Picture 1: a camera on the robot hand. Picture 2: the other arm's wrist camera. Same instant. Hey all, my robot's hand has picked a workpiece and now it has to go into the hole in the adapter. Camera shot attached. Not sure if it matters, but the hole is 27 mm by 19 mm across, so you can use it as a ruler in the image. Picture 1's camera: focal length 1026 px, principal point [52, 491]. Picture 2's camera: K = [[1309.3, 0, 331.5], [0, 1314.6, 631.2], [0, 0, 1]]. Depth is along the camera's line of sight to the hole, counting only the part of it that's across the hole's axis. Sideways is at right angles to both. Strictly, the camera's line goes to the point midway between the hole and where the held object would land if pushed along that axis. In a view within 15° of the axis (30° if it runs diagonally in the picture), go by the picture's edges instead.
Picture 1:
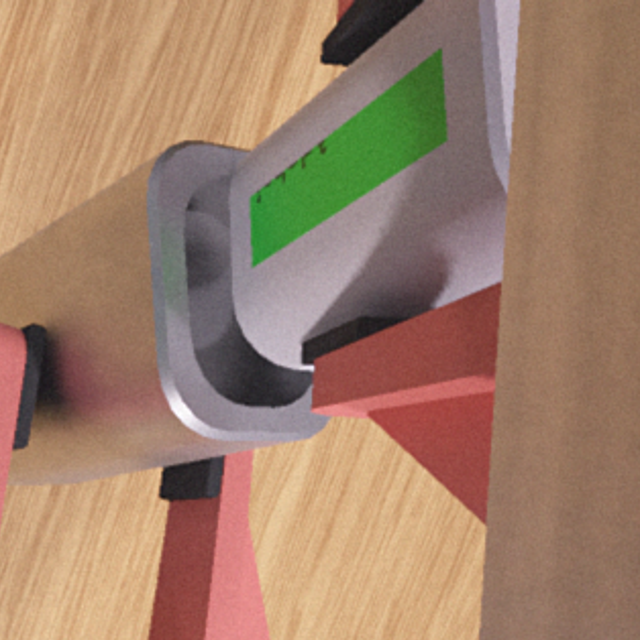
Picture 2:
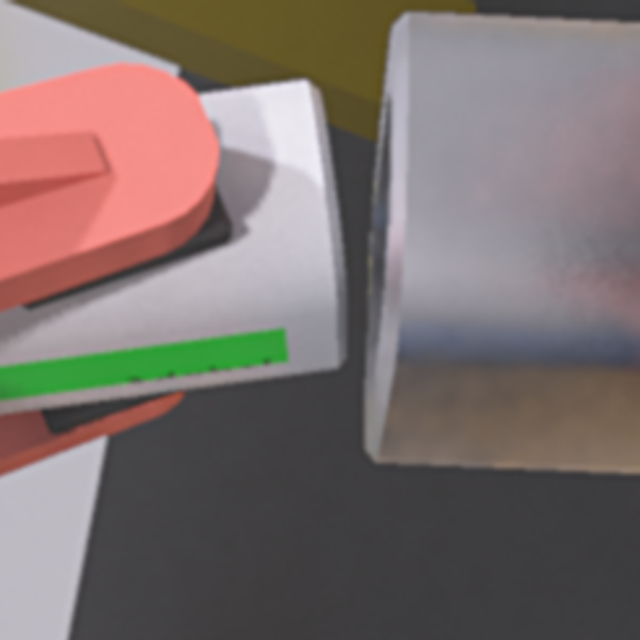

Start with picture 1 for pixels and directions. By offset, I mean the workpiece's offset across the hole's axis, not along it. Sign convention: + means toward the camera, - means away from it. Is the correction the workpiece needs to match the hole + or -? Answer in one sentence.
The correction is +.
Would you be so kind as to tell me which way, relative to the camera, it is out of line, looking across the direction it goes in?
Away from the camera
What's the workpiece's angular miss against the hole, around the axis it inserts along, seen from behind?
4 degrees clockwise
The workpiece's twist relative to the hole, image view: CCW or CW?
CW
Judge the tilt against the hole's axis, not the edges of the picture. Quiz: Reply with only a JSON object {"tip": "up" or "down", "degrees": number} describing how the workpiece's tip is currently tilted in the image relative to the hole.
{"tip": "down", "degrees": 6}
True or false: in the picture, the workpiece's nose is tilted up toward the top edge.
False
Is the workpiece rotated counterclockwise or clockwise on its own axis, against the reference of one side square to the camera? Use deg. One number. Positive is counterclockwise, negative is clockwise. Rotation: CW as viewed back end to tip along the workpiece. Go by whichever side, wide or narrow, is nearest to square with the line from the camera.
-33
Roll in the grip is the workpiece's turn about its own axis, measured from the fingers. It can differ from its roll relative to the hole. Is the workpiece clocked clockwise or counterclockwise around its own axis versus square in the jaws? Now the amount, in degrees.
Counterclockwise, 1 deg
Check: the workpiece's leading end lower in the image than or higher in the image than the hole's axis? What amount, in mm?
Higher, 1.5 mm
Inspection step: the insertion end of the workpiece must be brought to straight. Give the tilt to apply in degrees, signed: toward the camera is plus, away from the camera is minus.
8°
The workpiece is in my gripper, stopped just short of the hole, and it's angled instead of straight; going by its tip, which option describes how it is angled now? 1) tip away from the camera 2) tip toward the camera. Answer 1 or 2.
1
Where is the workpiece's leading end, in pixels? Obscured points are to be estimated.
[299, 259]
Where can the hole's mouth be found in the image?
[253, 291]
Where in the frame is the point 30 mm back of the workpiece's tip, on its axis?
[494, 138]
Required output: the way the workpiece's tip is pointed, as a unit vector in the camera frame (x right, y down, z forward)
[-0.34, 0.14, 0.93]
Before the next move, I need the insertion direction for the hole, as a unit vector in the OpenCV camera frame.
[-0.49, 0.09, 0.87]
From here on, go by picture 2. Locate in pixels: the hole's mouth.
[378, 257]
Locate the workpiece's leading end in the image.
[332, 232]
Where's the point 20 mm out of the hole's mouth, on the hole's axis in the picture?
[131, 246]
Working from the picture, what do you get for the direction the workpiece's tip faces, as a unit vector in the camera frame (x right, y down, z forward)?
[0.99, -0.14, 0.01]
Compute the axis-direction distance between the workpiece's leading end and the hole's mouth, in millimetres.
3.8 mm
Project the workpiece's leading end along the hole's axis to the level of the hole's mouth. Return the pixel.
[377, 234]
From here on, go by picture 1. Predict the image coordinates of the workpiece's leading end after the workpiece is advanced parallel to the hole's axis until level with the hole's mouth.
[276, 268]
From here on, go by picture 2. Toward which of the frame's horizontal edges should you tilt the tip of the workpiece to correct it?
Toward the bottom edge
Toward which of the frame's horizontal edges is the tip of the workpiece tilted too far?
Toward the top edge
